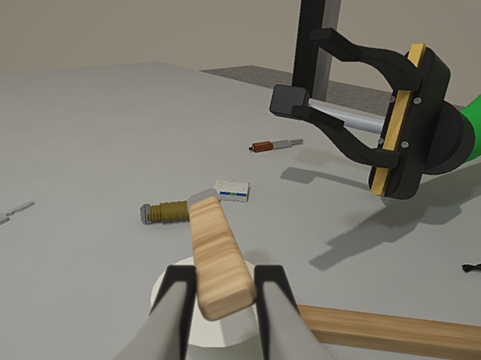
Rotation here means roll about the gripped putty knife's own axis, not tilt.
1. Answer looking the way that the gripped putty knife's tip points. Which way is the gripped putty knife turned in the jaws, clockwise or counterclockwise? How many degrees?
counterclockwise, 21°
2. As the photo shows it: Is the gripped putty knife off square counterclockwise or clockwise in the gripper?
counterclockwise
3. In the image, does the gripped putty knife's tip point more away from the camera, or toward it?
away
